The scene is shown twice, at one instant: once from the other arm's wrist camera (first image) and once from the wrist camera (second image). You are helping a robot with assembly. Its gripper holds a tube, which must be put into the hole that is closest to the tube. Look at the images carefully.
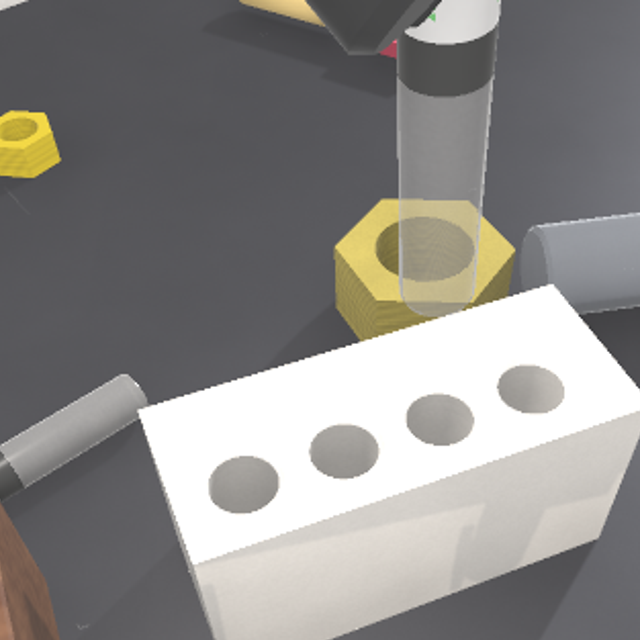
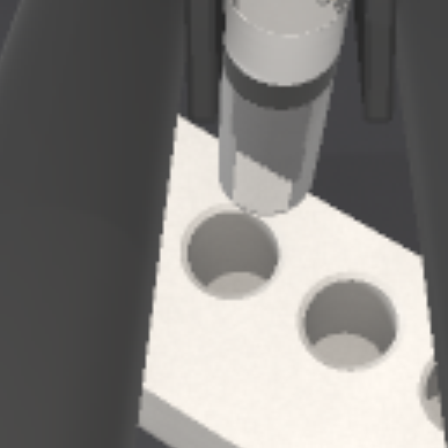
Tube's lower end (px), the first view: [436, 293]
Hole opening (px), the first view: [440, 415]
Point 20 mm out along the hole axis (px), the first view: [449, 332]
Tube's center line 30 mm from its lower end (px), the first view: [444, 100]
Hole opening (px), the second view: [233, 250]
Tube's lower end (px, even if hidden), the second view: [265, 174]
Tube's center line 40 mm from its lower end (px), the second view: [282, 30]
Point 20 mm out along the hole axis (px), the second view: [227, 202]
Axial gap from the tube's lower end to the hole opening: 31.2 mm
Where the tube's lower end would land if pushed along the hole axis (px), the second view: [268, 253]
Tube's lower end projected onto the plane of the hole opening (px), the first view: [424, 431]
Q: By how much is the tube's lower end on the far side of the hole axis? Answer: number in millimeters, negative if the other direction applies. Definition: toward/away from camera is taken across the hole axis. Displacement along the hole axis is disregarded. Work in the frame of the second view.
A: -0.8
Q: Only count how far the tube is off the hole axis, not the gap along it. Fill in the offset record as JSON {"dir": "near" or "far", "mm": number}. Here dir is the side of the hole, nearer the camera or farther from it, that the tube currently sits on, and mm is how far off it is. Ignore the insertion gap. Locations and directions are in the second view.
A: {"dir": "near", "mm": 0.8}
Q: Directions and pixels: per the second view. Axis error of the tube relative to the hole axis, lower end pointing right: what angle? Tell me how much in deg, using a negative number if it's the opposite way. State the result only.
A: -3
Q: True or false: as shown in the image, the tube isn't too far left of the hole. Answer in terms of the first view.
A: False
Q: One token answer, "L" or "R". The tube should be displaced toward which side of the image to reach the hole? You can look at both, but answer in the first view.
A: R
